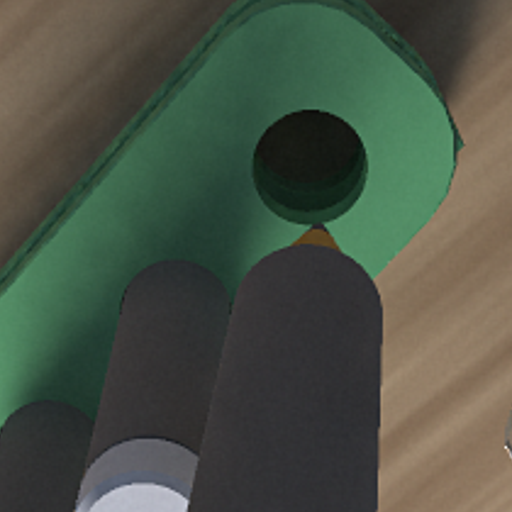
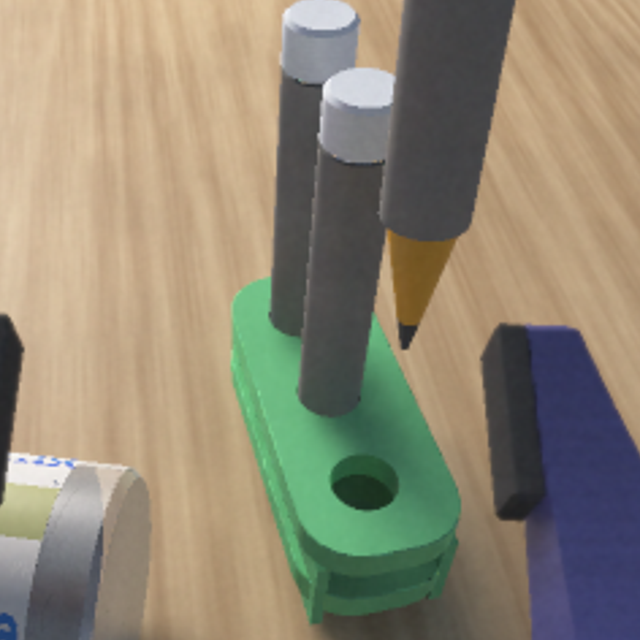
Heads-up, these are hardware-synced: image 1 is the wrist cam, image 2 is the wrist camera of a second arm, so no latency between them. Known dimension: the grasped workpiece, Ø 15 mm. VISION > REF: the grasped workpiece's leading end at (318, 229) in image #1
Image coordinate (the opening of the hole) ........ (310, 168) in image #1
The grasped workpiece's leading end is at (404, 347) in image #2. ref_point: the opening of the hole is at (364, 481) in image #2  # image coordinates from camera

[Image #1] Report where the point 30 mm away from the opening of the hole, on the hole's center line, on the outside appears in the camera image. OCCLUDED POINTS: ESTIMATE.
(315, 222)

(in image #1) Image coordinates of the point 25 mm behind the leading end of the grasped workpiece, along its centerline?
(309, 304)

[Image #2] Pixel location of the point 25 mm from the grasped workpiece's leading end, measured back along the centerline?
(422, 233)

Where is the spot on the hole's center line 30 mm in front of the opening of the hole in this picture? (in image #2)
(381, 392)

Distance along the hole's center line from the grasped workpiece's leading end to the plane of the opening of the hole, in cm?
4.5 cm

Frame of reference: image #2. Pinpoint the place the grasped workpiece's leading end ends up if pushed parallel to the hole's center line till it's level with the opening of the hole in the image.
(375, 487)

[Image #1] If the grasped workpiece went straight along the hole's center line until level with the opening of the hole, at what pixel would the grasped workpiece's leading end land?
(310, 146)

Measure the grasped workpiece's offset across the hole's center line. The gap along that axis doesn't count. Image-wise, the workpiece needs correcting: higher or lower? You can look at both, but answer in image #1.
Lower

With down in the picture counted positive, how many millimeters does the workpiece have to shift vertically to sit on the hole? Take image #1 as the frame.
3 mm

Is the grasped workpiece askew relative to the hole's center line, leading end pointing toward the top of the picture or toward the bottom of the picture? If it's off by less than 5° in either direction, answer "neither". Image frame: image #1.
neither

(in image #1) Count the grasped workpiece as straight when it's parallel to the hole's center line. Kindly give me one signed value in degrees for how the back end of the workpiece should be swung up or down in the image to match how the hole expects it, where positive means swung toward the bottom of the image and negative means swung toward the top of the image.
-3°

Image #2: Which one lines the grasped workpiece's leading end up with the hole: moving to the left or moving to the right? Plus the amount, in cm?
0.3 cm left

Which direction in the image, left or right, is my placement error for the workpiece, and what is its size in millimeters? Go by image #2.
Right, 3 mm

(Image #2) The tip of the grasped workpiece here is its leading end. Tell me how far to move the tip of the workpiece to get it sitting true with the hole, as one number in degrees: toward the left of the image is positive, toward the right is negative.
2°
